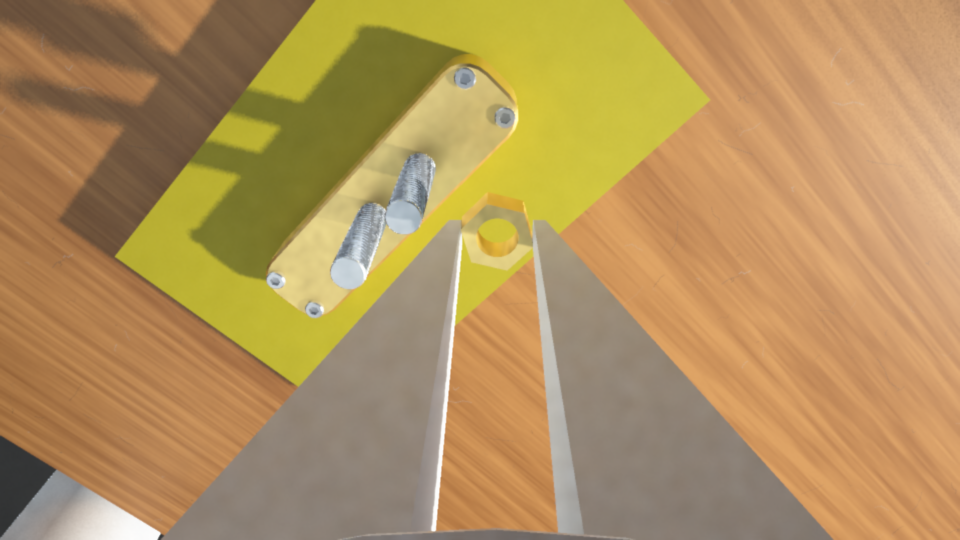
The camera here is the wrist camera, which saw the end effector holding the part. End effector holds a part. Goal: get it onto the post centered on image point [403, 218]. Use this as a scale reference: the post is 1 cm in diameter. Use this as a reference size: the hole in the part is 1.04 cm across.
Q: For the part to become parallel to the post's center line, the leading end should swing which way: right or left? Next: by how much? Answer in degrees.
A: 0°

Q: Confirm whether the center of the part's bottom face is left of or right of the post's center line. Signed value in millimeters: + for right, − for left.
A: 24

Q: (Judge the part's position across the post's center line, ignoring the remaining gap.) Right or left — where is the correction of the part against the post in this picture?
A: Left

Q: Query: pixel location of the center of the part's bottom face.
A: [497, 224]

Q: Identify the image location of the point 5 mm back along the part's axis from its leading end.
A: [497, 232]

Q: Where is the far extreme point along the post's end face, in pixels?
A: [401, 234]

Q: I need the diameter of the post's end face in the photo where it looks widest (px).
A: 38 px

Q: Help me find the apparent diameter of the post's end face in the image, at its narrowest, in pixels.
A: 34 px

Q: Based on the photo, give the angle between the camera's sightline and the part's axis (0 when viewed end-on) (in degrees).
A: 23°

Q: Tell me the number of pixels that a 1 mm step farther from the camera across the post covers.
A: 3.6

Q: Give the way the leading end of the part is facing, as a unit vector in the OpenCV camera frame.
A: [0.03, -0.45, 0.89]

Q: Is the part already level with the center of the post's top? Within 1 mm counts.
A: Yes

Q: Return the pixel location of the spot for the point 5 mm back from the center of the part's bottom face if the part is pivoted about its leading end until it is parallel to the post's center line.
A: [497, 232]

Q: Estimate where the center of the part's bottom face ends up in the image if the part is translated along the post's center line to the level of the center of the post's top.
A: [497, 224]
